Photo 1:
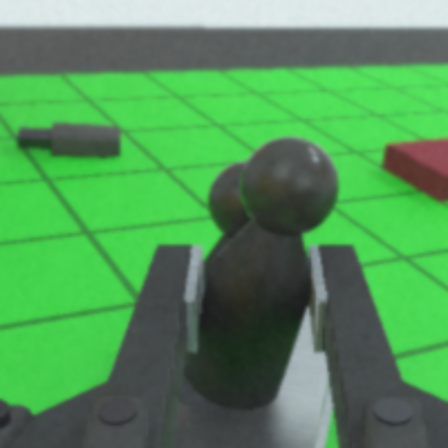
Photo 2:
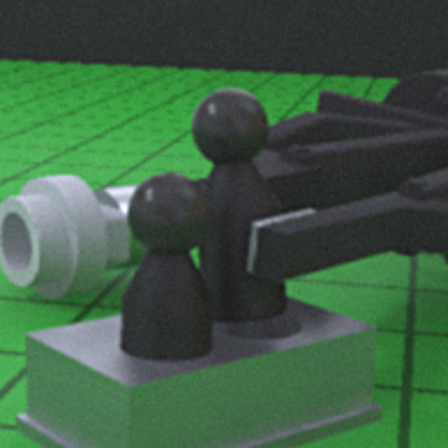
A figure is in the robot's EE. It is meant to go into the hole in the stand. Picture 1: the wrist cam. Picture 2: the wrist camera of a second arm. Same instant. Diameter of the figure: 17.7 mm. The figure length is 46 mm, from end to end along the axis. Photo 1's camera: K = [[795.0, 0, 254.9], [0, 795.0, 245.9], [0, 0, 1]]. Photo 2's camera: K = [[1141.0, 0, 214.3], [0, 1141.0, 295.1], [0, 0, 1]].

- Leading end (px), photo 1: [231, 379]
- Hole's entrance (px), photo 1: [206, 377]
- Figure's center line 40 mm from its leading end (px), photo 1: [292, 177]
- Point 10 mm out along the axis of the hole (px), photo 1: [210, 330]
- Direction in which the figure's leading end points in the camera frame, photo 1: [-0.25, 0.87, 0.42]
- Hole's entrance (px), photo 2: [257, 326]
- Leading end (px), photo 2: [245, 313]
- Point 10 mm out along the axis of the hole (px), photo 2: [259, 279]
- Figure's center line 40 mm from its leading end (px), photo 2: [229, 119]
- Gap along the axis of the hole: 1.4 mm
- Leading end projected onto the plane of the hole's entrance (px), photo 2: [245, 319]
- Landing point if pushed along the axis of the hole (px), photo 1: [230, 385]
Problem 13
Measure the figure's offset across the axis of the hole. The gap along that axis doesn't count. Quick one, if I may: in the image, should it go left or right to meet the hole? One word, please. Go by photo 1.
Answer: left
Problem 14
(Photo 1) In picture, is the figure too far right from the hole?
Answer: Yes
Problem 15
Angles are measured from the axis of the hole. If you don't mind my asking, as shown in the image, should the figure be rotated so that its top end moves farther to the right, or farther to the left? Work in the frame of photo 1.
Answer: Its top end should move 8° farther to the left.
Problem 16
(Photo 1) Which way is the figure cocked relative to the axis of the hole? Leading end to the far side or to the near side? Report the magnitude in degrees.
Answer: 0°
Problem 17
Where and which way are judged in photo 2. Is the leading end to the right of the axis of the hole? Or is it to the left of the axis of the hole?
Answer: Left
